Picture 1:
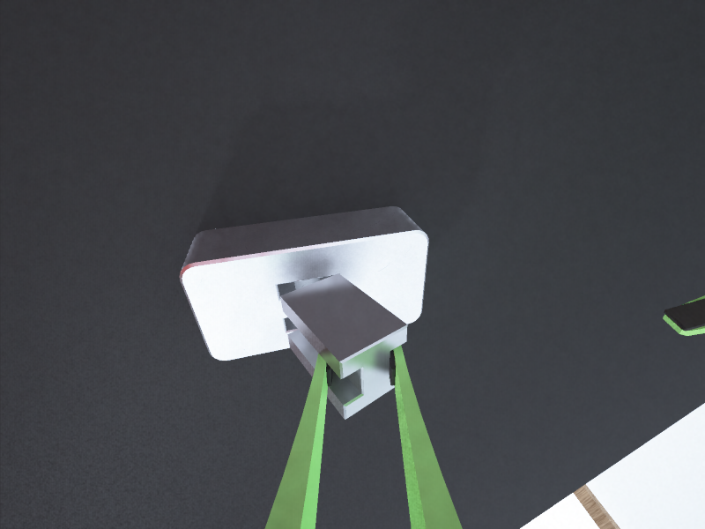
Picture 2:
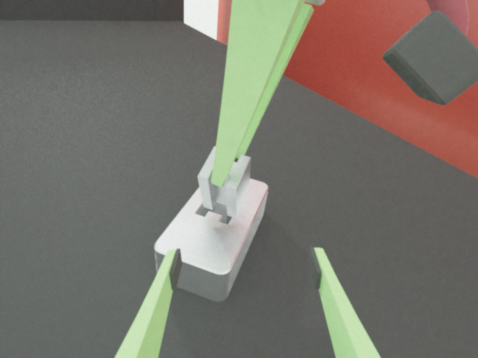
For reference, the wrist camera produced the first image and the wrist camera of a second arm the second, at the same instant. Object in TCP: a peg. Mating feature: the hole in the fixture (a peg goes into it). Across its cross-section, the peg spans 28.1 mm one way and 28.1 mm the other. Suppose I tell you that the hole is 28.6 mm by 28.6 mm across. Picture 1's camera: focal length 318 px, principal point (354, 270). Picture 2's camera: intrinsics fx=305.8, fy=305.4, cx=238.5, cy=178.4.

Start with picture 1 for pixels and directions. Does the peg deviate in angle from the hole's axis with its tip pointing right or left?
left
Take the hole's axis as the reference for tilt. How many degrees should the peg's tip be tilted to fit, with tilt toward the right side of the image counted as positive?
21°
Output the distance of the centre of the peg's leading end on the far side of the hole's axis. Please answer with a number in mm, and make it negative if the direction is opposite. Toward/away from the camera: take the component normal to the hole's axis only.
-6.5
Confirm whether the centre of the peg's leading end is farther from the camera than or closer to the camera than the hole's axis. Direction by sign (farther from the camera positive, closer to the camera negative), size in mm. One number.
-6.5
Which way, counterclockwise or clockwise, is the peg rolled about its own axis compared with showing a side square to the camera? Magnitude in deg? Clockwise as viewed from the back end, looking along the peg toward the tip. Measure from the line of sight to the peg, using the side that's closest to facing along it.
clockwise, 29°
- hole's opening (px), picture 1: (311, 304)
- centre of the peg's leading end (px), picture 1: (313, 309)
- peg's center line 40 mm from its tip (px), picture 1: (367, 364)
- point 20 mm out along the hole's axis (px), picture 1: (317, 332)
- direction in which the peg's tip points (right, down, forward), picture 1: [-0.58, -0.39, 0.72]
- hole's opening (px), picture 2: (218, 207)
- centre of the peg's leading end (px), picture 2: (226, 198)
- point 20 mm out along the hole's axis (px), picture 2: (219, 189)
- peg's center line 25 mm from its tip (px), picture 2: (225, 181)
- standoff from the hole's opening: 12.4 mm
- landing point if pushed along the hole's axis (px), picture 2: (225, 209)
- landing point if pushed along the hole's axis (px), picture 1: (310, 293)
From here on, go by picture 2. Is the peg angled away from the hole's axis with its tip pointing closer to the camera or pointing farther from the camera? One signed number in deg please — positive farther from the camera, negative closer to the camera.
21
